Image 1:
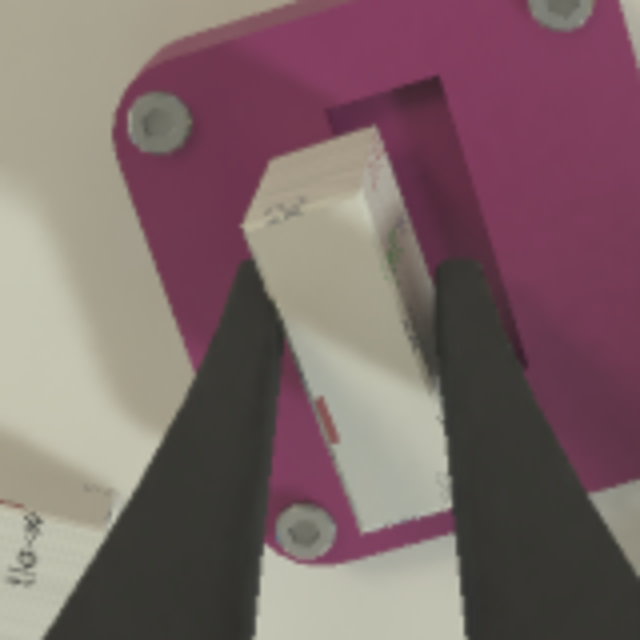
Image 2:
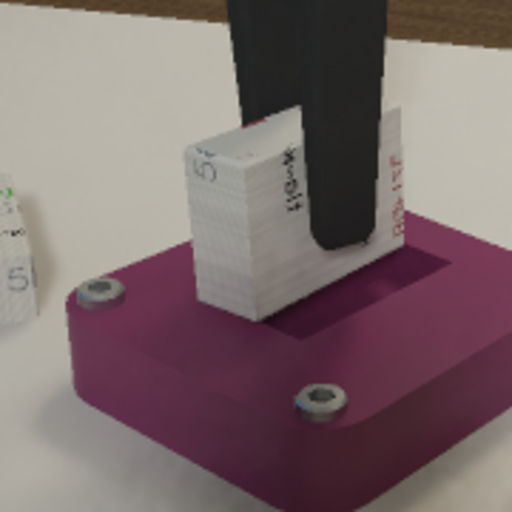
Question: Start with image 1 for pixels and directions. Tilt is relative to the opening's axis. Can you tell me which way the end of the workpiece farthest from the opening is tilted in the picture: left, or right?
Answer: Left

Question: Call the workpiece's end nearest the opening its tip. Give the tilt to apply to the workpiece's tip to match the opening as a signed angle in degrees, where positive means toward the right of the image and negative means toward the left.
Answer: -3°

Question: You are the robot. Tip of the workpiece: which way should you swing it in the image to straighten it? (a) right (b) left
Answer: b

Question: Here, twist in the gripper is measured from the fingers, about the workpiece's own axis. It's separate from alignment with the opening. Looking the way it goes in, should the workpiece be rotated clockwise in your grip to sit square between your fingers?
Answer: Yes

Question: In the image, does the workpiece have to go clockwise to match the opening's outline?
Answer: Yes.

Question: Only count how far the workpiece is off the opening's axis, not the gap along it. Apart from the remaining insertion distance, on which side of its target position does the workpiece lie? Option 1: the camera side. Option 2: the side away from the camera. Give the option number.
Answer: 2

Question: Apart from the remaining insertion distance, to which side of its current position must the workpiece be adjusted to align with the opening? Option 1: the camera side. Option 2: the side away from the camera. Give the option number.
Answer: 1

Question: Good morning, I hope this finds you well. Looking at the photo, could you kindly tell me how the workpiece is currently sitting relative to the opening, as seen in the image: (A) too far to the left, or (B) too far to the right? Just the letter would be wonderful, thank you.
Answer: A

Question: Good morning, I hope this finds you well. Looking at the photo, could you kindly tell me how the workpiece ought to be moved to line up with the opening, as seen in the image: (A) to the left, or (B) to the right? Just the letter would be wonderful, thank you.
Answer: B
